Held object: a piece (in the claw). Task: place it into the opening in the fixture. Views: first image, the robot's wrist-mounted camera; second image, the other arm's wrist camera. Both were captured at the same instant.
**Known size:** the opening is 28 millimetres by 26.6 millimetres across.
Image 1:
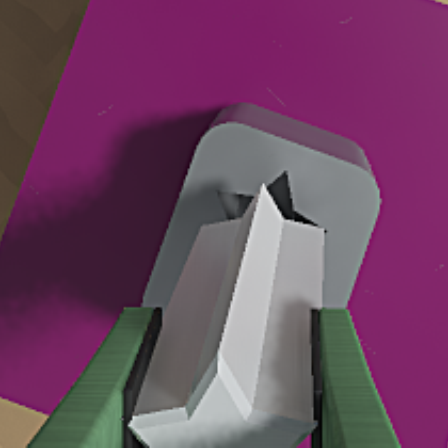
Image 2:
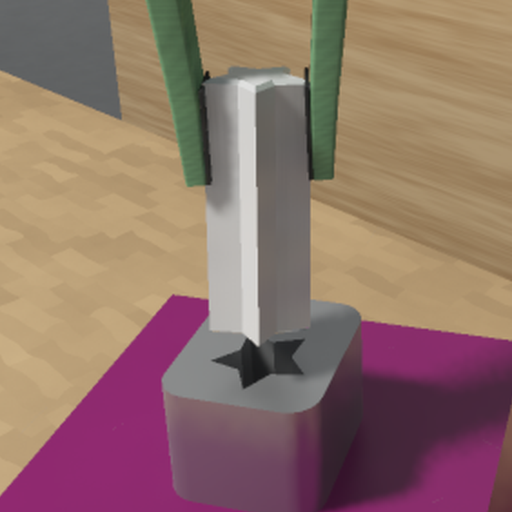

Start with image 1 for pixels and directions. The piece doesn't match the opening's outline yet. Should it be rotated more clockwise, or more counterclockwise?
It should be rotated more clockwise.

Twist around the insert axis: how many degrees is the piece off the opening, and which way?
19.3°, counterclockwise

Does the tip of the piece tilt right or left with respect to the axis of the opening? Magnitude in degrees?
1.3 degrees right

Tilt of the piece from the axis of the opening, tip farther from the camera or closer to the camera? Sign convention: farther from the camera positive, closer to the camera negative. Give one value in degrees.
-5.9

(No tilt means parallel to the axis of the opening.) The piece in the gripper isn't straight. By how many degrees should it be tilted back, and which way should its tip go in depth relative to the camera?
5.9°, tip away from the camera

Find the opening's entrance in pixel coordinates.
(265, 229)

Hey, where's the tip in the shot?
(263, 244)

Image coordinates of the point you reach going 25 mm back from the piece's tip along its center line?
(251, 297)

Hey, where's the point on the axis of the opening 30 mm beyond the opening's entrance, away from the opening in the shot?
(258, 272)

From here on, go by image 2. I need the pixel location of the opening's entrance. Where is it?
(262, 358)

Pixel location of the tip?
(260, 325)

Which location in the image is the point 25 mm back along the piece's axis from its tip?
(259, 242)

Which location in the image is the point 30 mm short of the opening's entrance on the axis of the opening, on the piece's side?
(256, 266)

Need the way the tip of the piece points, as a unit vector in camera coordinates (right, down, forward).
[-0.03, 0.96, 0.29]

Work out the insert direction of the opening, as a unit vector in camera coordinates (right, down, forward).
[-0.01, 0.92, 0.39]

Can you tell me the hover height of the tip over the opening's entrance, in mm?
11.0

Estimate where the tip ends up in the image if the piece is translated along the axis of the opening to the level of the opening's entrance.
(263, 357)

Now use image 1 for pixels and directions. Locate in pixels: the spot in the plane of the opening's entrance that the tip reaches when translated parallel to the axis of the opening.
(265, 230)

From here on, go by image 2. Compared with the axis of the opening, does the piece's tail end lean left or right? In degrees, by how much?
2.6 degrees right
